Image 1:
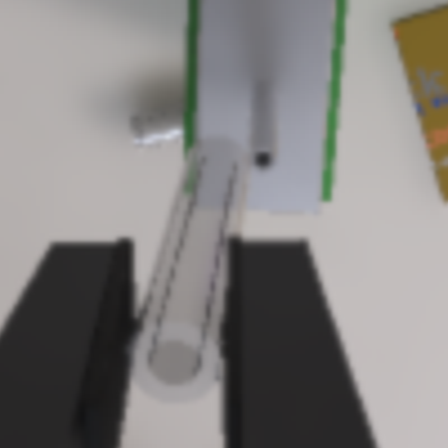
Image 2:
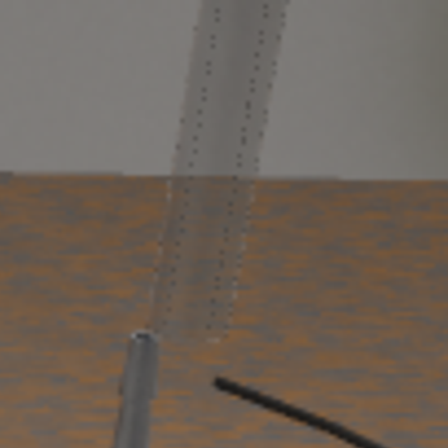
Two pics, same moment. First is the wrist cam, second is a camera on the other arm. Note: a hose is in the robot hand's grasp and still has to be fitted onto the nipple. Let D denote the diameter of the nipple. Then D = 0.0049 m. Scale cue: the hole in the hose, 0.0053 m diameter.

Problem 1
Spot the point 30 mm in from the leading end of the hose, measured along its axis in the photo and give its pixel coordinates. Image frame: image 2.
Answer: [232, 63]
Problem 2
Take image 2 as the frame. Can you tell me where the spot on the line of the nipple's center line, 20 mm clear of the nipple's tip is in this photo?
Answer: [169, 164]
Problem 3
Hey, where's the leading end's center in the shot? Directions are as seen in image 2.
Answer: [186, 330]
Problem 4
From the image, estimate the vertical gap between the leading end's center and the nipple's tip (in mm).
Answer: 2 mm
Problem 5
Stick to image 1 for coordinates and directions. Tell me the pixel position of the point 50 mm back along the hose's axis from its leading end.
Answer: [177, 349]
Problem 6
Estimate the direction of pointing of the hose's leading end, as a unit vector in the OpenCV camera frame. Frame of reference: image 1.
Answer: [0.04, -0.38, 0.92]
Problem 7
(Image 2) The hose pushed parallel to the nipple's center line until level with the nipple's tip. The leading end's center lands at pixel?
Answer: [183, 351]
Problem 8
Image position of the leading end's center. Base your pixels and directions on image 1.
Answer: [218, 166]
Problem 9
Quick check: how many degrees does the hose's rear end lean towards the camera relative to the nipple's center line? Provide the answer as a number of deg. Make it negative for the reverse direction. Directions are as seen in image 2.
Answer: 1.4
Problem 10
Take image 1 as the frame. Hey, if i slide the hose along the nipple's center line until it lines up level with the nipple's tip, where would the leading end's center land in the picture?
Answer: [218, 160]
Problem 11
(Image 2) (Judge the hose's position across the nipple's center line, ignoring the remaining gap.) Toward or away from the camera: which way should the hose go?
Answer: Away from the camera
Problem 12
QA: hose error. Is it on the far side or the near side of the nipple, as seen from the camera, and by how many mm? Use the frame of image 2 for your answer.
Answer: Near side, 4 mm
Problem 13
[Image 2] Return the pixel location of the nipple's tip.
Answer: [145, 336]
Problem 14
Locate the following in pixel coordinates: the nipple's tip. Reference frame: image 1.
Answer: [262, 159]
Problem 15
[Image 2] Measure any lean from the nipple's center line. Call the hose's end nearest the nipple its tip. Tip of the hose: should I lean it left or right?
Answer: Right.
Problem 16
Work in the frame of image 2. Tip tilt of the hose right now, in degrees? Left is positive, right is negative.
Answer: +1.5°
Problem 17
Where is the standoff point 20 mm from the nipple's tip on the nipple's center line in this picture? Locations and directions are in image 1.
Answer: [261, 217]
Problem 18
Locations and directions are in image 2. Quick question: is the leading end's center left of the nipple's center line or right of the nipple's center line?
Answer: Right
